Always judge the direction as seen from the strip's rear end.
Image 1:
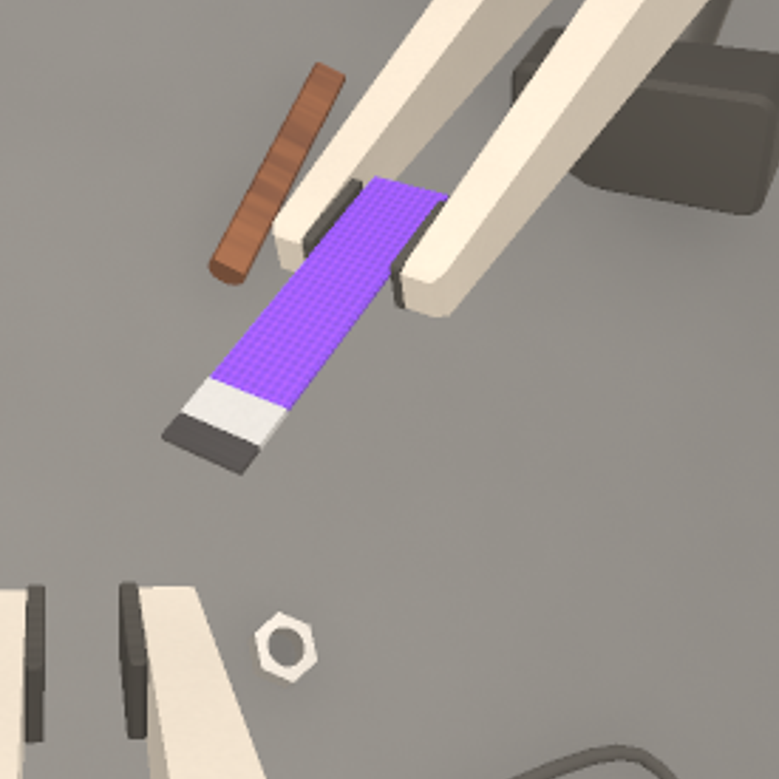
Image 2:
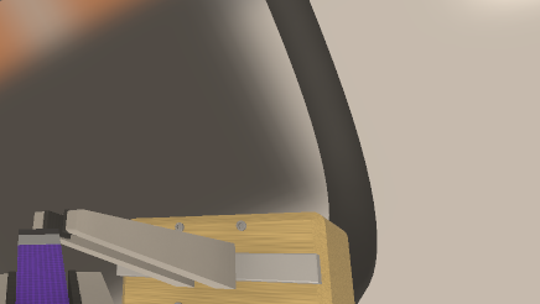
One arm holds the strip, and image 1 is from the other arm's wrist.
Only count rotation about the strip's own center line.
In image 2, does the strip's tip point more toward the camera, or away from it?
away
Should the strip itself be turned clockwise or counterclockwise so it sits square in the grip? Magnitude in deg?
0°
